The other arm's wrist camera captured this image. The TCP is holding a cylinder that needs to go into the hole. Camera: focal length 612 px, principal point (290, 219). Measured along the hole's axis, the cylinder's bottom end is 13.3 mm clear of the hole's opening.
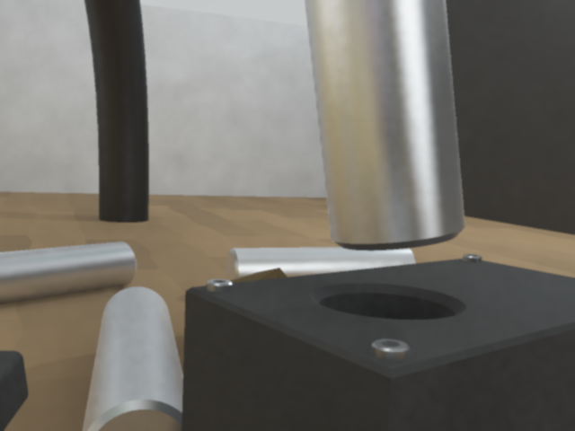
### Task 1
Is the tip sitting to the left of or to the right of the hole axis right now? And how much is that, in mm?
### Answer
right, 2 mm
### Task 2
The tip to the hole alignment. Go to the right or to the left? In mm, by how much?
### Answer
left, 2 mm
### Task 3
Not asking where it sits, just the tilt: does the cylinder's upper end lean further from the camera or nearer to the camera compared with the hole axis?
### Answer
nearer
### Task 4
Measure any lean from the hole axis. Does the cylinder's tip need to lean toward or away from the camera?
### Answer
It needs to lean toward the camera.
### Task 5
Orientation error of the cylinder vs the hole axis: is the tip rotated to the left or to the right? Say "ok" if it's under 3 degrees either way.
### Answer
right
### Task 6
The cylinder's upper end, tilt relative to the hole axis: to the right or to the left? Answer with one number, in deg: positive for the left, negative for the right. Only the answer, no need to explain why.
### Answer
9
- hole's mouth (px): (386, 299)
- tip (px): (397, 239)
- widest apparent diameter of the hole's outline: 138 px
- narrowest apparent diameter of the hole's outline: 30 px
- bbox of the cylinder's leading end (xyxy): [340, 229, 457, 250]
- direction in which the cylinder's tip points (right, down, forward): [0.12, 0.99, 0.11]
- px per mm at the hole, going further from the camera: 1.0
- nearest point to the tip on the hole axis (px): (390, 239)
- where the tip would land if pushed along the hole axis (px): (393, 299)
